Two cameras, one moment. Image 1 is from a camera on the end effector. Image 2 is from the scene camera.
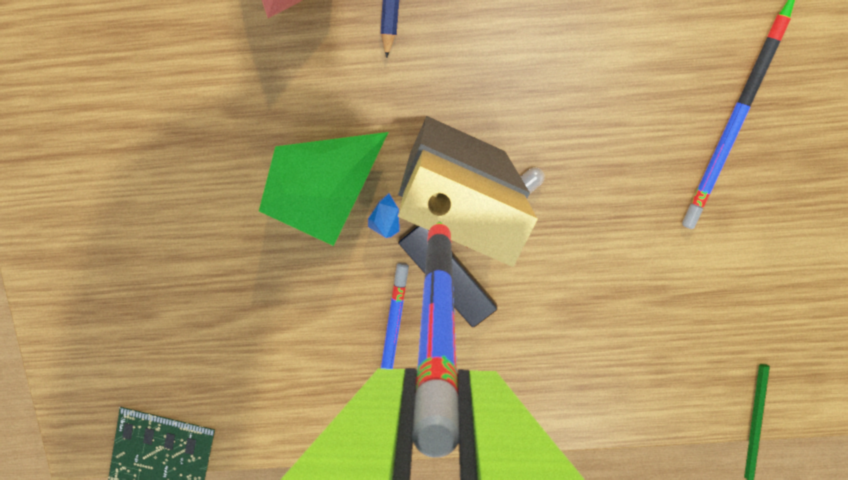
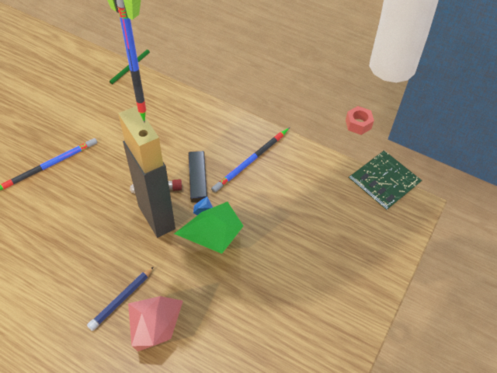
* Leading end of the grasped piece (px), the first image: (439, 222)
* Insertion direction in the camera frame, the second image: [-0.03, 0.58, 0.82]
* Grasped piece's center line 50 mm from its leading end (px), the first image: (438, 264)
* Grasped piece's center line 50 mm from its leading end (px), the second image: (137, 83)
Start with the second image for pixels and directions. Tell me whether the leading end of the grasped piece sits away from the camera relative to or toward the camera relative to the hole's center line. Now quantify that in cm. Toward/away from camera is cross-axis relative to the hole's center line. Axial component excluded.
Away, 0.3 cm
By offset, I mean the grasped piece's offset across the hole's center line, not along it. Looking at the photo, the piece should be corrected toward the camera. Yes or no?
Yes
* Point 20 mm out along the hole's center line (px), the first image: (439, 217)
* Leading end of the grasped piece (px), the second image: (144, 123)
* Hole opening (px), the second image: (143, 133)
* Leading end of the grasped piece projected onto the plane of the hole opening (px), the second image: (145, 130)
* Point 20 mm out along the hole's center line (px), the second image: (140, 118)
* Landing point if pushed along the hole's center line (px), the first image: (439, 215)
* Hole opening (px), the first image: (439, 204)
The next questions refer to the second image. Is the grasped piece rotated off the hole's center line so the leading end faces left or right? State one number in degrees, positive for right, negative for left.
0
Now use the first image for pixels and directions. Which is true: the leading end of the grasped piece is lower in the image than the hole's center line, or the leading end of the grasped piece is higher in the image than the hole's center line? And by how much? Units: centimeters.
Lower, 0.4 cm
